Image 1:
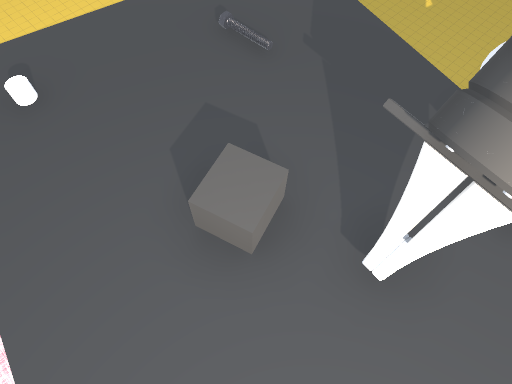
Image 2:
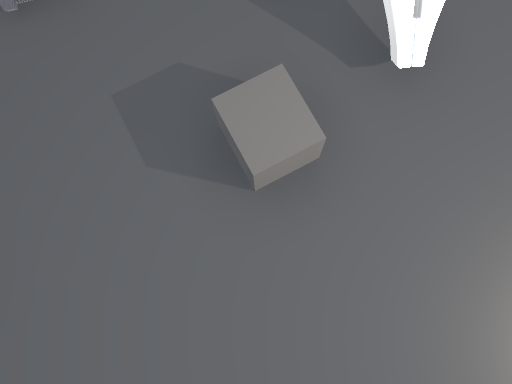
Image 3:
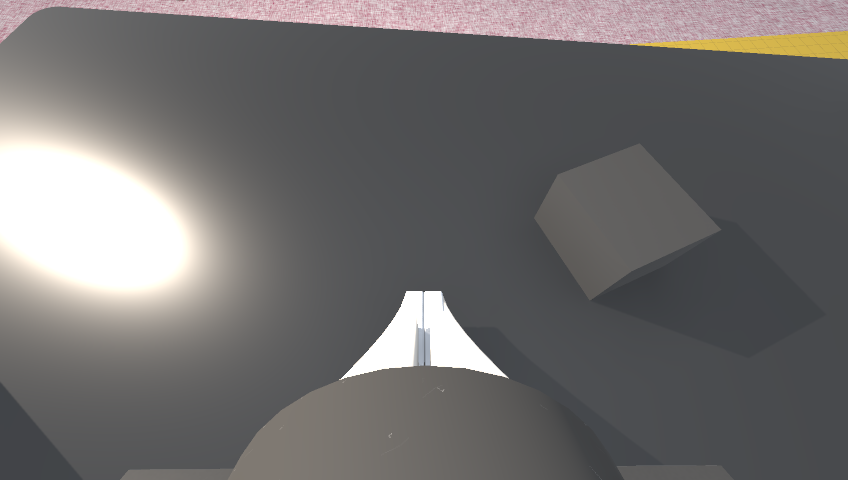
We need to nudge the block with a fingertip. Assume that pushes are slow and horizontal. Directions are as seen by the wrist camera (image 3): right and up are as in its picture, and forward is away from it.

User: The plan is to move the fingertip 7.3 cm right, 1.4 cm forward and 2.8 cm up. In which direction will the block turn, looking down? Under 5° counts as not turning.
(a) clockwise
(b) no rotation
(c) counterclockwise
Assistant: b

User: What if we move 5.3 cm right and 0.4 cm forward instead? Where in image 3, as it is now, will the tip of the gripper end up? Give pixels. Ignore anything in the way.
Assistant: (547, 306)

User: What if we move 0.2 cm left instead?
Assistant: (418, 308)

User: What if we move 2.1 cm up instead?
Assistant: (424, 258)

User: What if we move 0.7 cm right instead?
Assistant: (441, 308)
